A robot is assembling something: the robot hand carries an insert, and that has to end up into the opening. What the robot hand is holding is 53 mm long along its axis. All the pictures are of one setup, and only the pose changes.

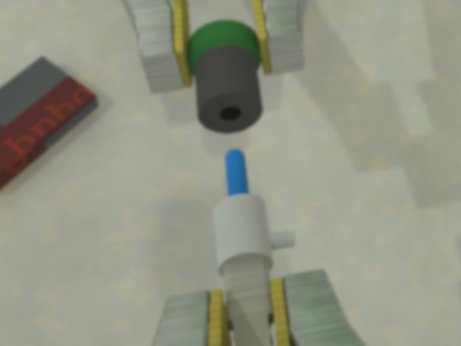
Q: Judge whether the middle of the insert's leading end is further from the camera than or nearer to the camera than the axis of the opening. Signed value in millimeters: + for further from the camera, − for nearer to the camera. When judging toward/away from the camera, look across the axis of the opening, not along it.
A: 0.0

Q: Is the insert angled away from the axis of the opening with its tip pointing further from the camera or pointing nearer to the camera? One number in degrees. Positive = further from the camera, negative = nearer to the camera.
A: 0
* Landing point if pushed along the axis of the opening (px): (230, 114)
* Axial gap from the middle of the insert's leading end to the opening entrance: 11.4 mm

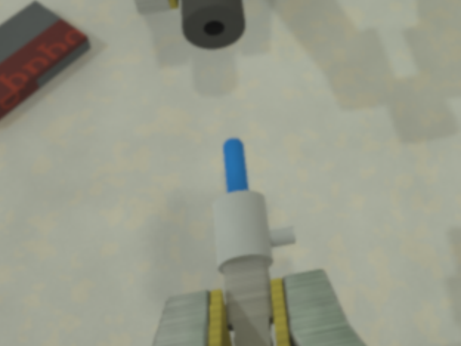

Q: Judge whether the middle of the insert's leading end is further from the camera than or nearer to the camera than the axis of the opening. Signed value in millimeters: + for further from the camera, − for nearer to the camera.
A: 5.5

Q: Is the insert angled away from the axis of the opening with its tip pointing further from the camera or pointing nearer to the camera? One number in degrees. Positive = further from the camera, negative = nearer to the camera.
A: -8
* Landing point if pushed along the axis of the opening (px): (222, 43)
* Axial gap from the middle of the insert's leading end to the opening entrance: 30.1 mm

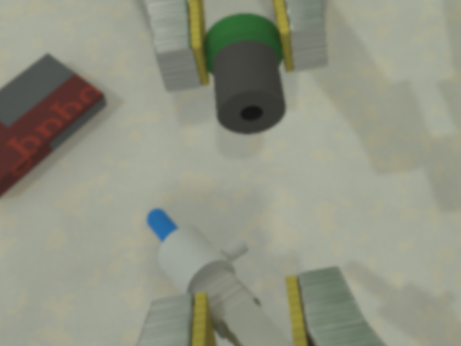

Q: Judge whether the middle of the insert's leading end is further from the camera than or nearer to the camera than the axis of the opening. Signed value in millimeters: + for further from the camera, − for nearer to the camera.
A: 21.6

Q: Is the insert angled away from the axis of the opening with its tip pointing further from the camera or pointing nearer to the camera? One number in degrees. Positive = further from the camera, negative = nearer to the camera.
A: 22
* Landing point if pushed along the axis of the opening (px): (154, 181)
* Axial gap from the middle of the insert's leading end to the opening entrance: 9.0 mm

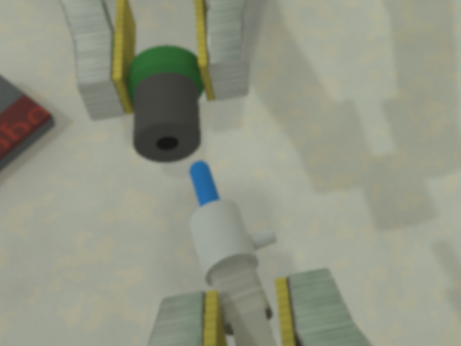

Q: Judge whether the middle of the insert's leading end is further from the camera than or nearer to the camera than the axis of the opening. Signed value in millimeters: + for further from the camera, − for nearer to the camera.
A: -0.7

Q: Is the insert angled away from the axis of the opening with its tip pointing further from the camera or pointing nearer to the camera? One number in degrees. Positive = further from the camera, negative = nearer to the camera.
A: 4
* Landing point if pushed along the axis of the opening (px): (196, 139)
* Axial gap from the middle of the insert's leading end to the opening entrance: 7.3 mm

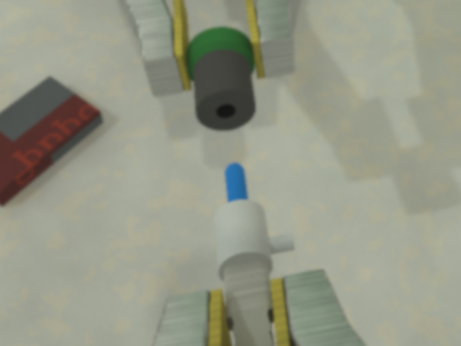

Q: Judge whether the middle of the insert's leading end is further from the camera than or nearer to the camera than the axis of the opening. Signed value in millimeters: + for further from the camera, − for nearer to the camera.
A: -3.9

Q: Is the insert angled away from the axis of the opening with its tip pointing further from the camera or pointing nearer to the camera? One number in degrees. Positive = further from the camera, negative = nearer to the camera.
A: 4
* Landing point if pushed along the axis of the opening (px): (226, 100)
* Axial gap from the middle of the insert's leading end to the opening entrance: 21.5 mm

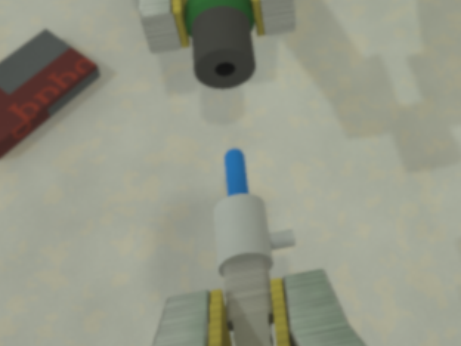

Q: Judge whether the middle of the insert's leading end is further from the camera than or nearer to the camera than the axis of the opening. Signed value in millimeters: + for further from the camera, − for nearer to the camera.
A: -0.1

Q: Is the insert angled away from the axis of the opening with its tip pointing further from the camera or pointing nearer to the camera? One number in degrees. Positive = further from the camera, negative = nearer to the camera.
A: 0
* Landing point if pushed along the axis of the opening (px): (225, 69)
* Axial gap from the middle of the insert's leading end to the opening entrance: 25.5 mm

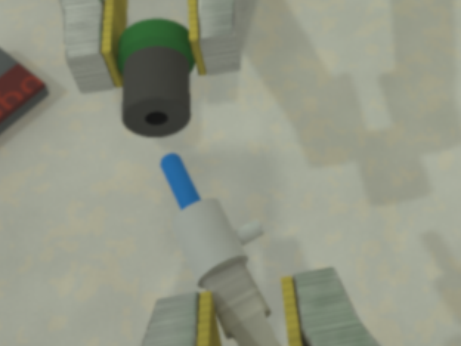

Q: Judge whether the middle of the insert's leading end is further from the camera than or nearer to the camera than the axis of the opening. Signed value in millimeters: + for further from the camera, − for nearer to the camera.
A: -2.1

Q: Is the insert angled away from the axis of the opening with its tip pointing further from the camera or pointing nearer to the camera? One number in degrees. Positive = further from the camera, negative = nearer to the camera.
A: -4
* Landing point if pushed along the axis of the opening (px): (168, 112)
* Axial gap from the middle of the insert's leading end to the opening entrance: 11.9 mm

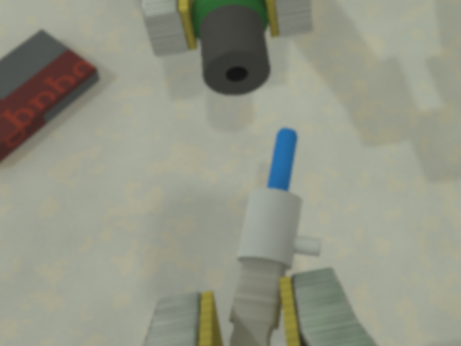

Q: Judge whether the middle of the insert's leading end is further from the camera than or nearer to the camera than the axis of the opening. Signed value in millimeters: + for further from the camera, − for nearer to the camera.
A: 1.8

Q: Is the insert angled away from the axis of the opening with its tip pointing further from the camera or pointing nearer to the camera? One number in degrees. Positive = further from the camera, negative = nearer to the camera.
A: -17
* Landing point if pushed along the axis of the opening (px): (278, 73)
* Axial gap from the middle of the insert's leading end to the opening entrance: 16.5 mm
